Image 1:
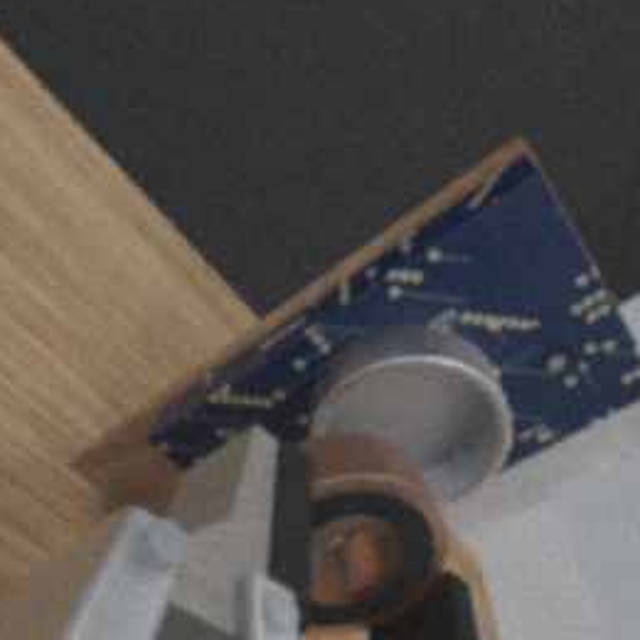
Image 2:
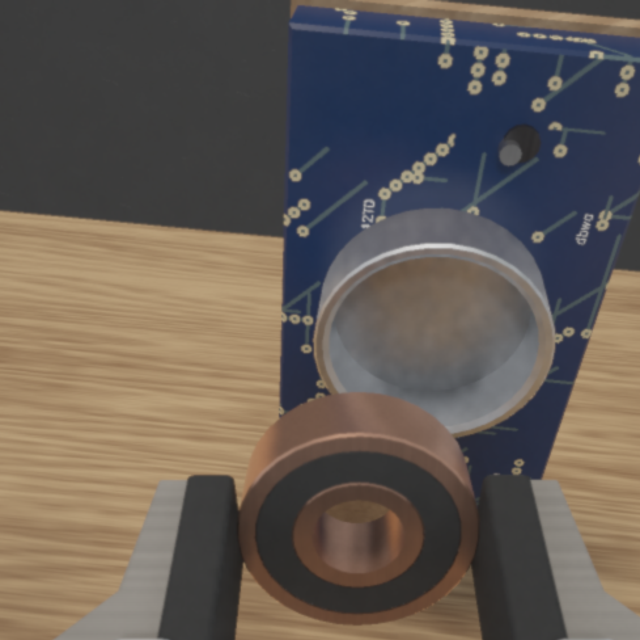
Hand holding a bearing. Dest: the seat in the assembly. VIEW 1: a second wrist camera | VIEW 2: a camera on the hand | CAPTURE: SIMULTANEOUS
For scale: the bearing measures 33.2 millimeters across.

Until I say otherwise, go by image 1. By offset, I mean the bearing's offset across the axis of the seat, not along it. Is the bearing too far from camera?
No
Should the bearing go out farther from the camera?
Yes
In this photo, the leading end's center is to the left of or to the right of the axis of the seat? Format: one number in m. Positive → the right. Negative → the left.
-0.015
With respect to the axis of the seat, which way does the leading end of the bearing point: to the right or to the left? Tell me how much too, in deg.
11° left
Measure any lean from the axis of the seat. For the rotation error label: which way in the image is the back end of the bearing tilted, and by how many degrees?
Right, 11°
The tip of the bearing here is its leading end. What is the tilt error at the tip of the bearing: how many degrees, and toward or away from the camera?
2° away from the camera
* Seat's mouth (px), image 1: (410, 444)
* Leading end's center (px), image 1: (332, 516)
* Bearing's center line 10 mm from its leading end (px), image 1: (344, 558)
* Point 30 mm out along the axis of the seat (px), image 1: (430, 563)
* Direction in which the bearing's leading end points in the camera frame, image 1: [-0.19, -0.54, 0.82]
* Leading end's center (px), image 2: (356, 489)
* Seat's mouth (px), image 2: (432, 352)
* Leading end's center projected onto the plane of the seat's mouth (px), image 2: (364, 401)
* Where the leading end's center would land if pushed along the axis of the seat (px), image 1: (331, 440)
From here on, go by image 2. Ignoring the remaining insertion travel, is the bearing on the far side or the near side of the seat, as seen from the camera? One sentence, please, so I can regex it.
It is on the far side.
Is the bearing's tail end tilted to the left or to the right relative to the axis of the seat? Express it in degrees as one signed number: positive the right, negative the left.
5
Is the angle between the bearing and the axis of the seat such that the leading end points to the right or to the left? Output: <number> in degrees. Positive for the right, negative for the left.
-5
